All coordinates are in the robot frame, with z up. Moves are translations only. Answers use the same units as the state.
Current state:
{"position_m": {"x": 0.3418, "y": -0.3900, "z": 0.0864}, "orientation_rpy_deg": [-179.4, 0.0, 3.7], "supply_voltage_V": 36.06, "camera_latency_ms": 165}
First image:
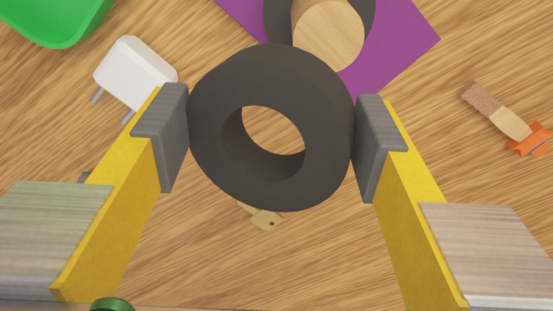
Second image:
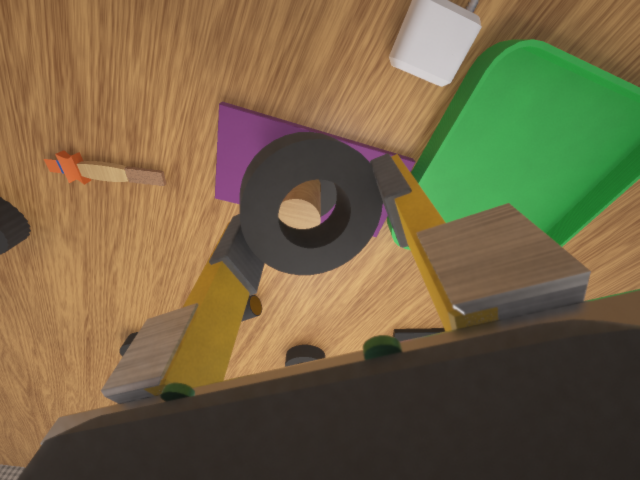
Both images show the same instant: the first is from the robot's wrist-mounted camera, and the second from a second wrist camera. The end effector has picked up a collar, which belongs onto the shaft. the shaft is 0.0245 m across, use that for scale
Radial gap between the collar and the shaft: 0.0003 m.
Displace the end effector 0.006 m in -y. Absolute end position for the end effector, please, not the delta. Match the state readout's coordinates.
{"x": 0.3418, "y": -0.3960, "z": 0.0864}
